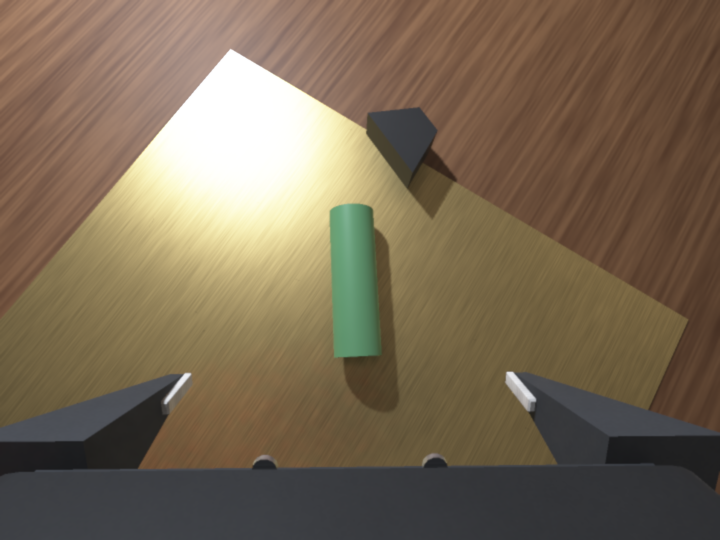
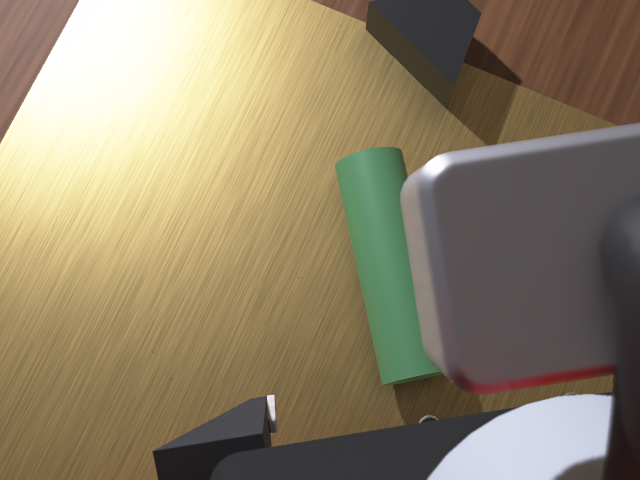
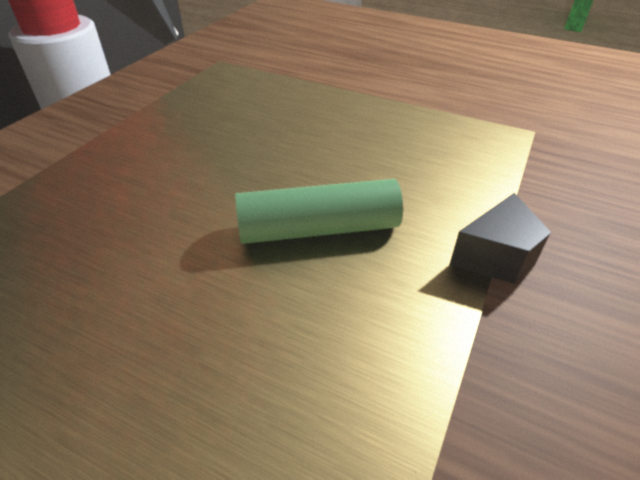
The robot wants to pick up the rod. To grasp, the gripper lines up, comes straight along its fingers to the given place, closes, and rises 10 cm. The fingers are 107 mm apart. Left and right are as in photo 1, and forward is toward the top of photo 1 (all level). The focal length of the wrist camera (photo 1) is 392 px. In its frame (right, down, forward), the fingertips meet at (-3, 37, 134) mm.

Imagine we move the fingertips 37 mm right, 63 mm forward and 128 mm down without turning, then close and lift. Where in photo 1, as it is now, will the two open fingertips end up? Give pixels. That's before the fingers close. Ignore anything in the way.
(326, 275) and (479, 275)

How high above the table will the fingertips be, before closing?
17 mm

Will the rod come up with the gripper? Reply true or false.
true
